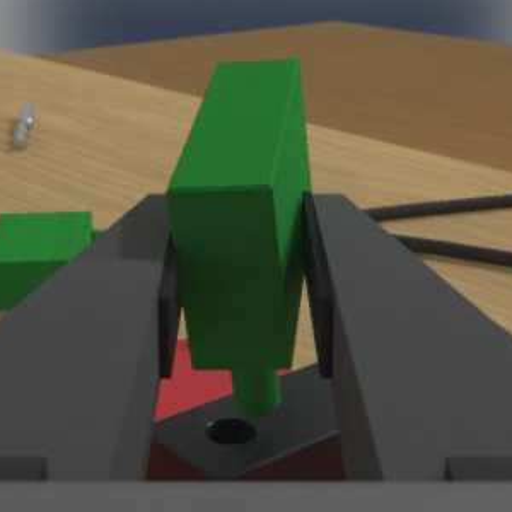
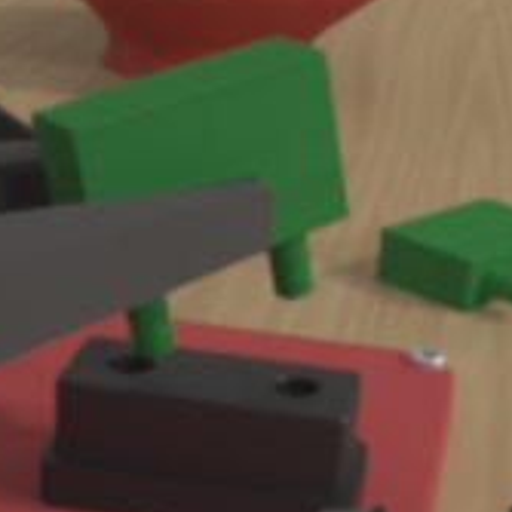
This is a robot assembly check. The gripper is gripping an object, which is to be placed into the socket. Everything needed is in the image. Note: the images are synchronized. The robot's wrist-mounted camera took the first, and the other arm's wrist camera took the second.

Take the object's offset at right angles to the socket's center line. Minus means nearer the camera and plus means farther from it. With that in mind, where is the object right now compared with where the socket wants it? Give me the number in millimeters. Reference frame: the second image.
+6.8 mm
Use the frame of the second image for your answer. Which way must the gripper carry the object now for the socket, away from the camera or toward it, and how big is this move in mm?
Toward the camera, 6.8 mm.
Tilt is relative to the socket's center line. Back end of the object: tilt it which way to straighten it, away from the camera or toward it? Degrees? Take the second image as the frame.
Away from the camera, 3°
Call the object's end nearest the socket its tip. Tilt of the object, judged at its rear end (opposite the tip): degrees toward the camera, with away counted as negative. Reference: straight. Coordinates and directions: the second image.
3°
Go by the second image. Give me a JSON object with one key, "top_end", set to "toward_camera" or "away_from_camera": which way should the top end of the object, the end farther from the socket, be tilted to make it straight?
{"top_end": "away_from_camera"}
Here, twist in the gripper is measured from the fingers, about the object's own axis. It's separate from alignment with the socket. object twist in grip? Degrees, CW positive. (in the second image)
+7°
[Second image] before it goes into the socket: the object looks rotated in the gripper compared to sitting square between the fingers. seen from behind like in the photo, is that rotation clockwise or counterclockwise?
clockwise
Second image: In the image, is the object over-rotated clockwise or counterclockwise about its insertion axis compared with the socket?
counterclockwise
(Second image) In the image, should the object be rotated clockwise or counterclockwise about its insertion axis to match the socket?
clockwise
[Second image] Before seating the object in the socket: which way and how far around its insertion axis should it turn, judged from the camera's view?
clockwise 44°
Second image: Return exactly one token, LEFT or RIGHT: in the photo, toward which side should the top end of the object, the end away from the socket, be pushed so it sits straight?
RIGHT
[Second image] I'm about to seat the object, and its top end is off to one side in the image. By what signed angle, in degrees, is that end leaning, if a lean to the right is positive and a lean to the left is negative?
-13°
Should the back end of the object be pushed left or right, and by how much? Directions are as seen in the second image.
Right, 13°
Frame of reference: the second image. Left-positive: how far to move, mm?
1.4 mm
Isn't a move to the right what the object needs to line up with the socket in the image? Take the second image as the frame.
No
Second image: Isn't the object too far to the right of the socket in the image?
Yes
